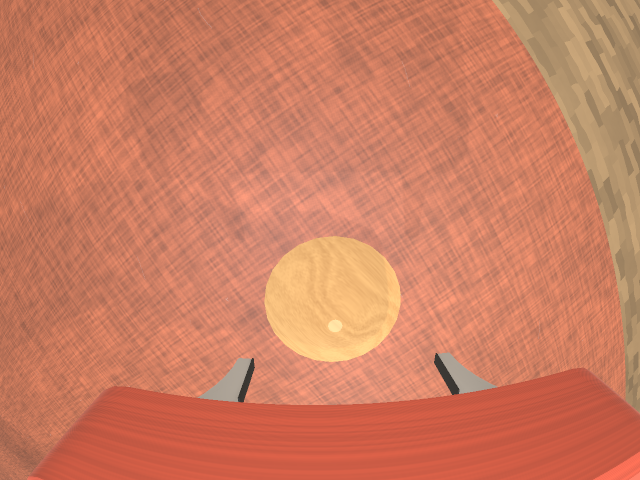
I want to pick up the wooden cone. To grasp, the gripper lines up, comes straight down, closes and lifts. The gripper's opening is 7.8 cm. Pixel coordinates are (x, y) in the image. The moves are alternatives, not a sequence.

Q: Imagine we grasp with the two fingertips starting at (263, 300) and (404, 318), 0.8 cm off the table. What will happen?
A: It slips out of the fingers as they lift.

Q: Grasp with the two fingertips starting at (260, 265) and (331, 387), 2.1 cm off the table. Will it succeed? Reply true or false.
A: false
